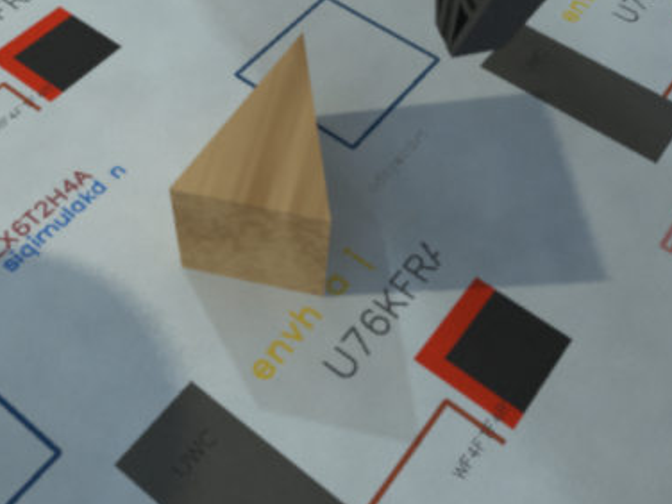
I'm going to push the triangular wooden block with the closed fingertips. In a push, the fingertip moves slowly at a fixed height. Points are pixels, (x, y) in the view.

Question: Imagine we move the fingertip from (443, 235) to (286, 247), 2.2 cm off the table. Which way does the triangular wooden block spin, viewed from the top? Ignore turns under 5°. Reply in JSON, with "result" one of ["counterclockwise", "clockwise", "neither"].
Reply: {"result": "clockwise"}
